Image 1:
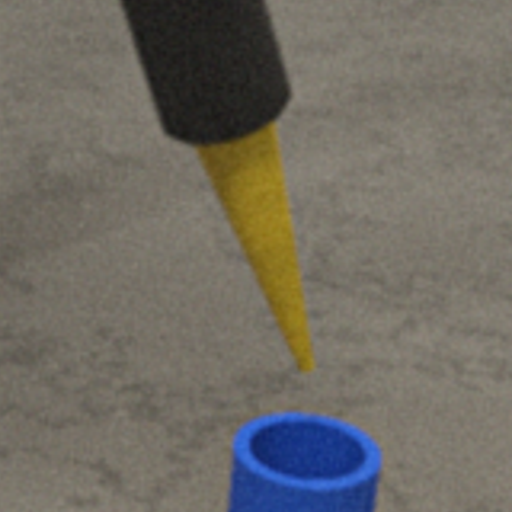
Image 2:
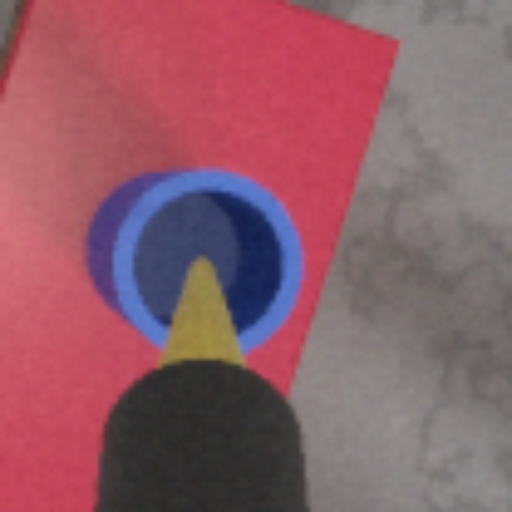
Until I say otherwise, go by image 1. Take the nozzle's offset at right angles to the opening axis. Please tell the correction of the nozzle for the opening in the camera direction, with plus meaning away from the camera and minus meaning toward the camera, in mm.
-1.2 mm
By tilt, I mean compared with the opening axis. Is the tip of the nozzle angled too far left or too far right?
Too far right
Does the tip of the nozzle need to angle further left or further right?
Further left
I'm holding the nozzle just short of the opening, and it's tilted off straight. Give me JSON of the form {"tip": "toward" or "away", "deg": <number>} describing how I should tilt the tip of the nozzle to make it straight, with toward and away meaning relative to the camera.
{"tip": "toward", "deg": 8}
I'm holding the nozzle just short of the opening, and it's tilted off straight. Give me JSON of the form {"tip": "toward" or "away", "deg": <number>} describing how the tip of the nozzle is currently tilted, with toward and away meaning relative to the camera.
{"tip": "away", "deg": 8}
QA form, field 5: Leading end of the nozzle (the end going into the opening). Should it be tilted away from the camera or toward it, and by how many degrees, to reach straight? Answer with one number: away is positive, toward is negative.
-8°
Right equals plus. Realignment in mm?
0.9 mm
